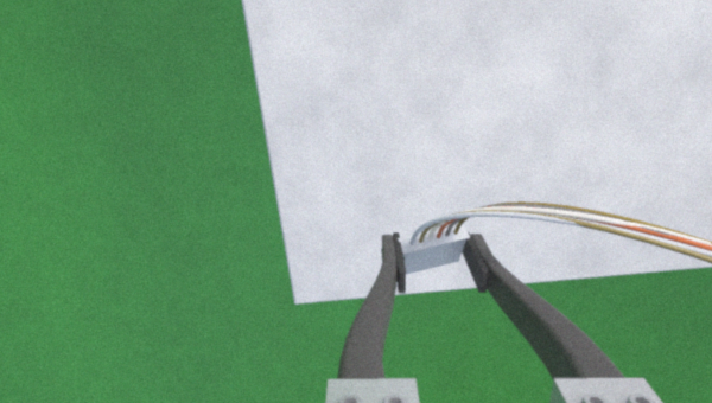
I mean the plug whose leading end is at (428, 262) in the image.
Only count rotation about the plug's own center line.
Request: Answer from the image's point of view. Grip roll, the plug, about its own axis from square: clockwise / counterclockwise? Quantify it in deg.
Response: 15° counterclockwise
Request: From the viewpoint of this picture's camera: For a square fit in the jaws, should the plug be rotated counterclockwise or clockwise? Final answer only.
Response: Clockwise
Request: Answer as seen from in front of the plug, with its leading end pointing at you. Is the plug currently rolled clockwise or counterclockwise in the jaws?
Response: Clockwise
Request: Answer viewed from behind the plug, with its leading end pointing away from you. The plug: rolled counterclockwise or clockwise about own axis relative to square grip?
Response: Counterclockwise
